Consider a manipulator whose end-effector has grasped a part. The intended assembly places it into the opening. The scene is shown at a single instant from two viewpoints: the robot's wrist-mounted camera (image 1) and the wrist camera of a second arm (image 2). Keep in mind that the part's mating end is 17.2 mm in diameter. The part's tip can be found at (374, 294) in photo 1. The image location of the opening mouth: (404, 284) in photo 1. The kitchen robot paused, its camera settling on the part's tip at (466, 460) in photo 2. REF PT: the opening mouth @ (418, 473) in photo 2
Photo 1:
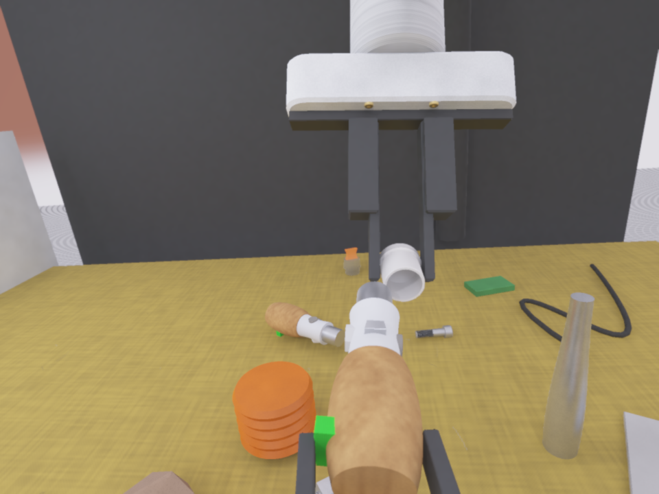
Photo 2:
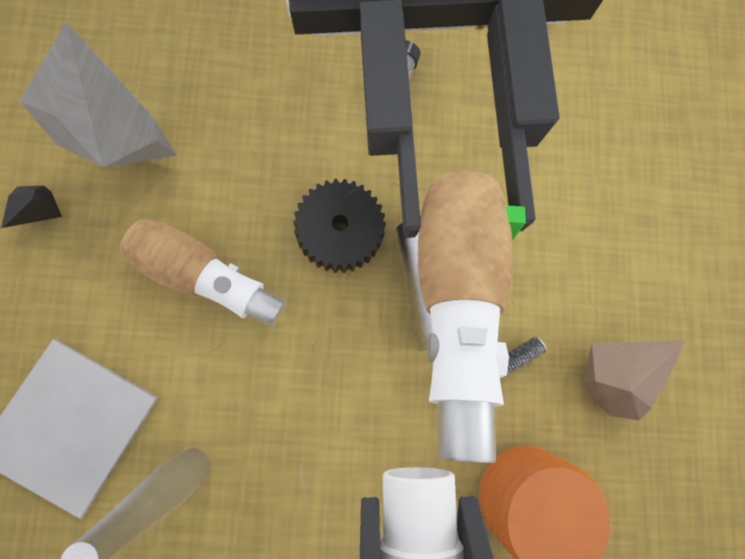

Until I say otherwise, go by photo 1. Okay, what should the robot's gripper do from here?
Tilt the part's back end 4.9° to the right and 4.7° toward the viewer, pivoting on its tip. Move the part 15 mm to the right and 1 mm toward the viewer. Then slide it straight in.
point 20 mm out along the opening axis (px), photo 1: (410, 308)
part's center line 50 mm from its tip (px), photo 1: (374, 375)
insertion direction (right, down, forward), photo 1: [0.03, -0.44, 0.90]
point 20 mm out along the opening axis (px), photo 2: (416, 401)
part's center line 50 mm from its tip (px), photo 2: (464, 300)
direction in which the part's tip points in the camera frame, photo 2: [-0.06, 0.94, -0.34]
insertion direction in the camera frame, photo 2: [0.01, 0.97, -0.25]
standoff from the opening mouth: 3 mm
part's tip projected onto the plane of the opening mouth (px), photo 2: (466, 470)
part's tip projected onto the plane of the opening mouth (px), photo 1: (374, 291)
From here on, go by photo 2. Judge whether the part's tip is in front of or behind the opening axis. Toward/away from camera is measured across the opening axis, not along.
behind
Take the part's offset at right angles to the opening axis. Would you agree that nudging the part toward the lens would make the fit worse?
No
